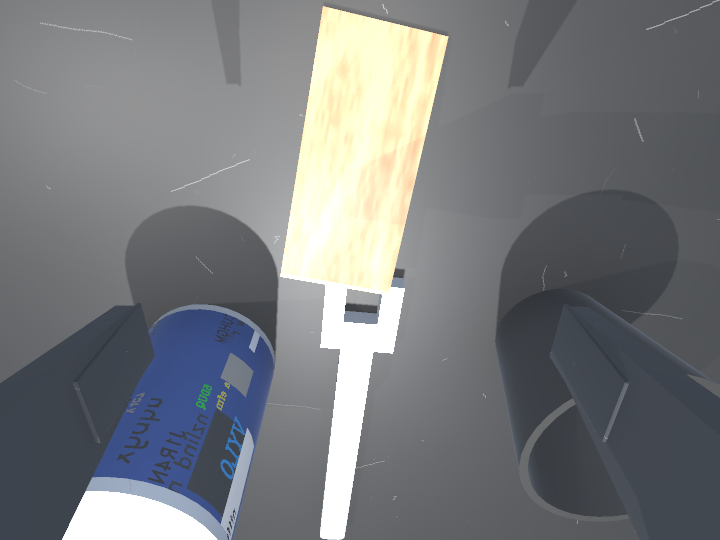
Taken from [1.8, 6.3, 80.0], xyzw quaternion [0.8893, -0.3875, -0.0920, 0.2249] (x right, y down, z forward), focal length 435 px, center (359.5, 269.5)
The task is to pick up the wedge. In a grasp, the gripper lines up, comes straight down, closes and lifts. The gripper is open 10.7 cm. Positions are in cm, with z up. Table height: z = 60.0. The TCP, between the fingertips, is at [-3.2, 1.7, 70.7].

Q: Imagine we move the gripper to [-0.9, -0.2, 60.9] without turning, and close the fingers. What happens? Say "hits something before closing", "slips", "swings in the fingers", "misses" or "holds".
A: hits something before closing
